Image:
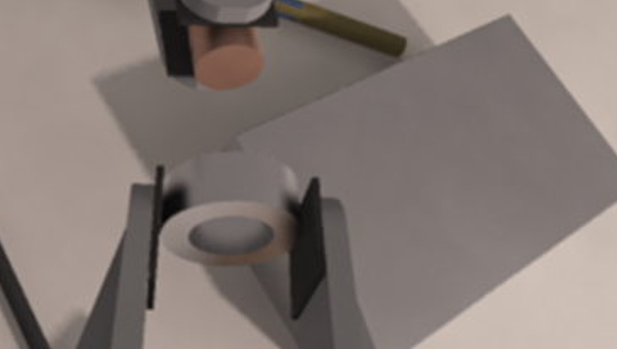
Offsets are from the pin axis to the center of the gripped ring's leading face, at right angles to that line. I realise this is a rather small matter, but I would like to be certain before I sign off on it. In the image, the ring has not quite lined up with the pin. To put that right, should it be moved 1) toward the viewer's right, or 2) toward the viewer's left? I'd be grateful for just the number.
1

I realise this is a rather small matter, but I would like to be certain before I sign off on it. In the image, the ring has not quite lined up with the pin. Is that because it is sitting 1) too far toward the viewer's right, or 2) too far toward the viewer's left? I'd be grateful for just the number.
2

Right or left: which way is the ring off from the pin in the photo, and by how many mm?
Left, 5 mm

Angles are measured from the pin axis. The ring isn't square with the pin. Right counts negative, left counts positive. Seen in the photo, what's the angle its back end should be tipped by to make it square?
-6°

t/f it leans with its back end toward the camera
true

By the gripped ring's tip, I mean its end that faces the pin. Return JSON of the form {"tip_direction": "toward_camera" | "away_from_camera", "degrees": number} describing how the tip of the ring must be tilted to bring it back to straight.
{"tip_direction": "toward_camera", "degrees": 4}

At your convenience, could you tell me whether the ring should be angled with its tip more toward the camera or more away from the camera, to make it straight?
Toward
